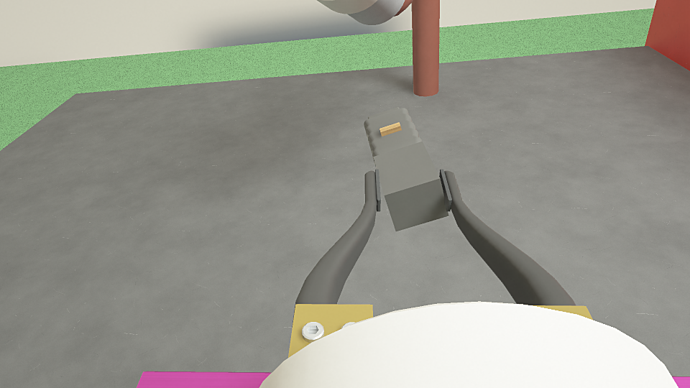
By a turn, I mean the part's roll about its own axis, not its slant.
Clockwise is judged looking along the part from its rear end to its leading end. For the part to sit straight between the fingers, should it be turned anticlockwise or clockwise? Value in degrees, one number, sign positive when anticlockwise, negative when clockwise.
-17
